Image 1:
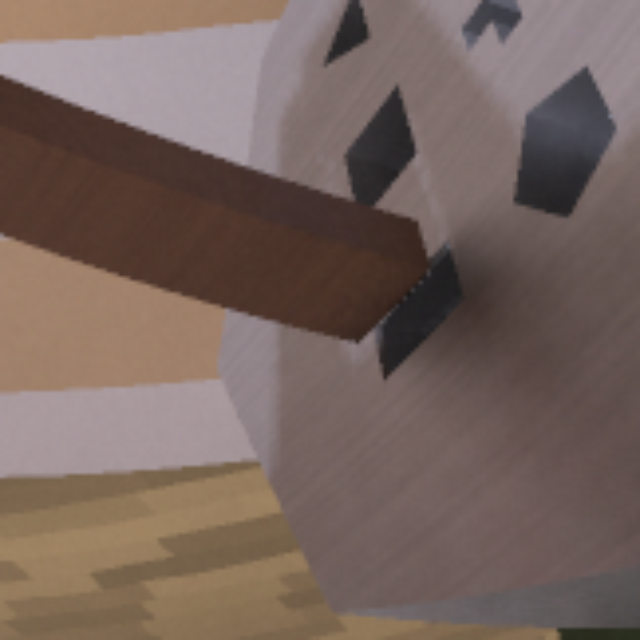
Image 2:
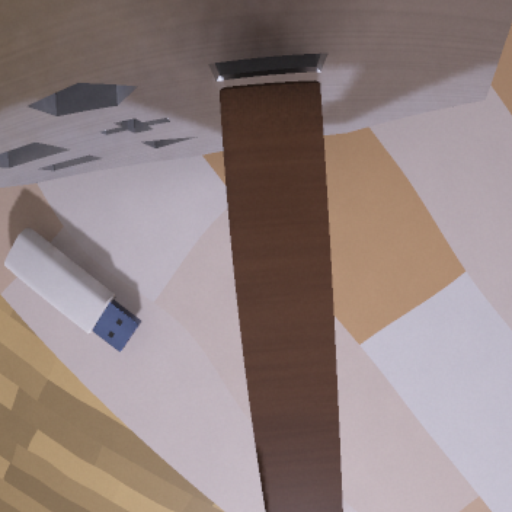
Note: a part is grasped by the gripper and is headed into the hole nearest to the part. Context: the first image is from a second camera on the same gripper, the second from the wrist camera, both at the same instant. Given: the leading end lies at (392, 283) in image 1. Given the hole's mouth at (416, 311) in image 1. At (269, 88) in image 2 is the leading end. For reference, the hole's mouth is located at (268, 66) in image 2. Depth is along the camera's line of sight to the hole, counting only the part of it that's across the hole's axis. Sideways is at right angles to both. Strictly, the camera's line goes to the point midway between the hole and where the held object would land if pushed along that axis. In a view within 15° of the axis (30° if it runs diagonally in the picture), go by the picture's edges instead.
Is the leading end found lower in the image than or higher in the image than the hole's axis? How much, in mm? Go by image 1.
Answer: 2 mm higher
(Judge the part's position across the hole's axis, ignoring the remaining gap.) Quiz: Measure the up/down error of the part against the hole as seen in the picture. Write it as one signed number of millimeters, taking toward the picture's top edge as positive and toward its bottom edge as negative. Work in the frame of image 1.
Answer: +2 mm
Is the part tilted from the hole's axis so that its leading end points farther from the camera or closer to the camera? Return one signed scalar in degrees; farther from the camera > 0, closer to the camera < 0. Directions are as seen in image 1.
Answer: 1
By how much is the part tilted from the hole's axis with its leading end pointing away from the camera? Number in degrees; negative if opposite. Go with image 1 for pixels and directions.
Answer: 1
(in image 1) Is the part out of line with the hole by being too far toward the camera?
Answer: No
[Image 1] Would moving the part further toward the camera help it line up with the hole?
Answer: Yes
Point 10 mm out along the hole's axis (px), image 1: (322, 289)
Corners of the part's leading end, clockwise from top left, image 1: (420, 228), (430, 268), (364, 338), (357, 298)
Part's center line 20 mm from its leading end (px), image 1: (203, 228)
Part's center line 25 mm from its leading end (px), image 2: (283, 282)
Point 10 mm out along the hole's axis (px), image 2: (275, 145)
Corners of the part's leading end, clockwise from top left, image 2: (223, 87), (315, 80), (312, 90), (228, 97)
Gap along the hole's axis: 2 mm
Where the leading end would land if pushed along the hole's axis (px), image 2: (268, 73)
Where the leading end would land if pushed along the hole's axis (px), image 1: (410, 288)
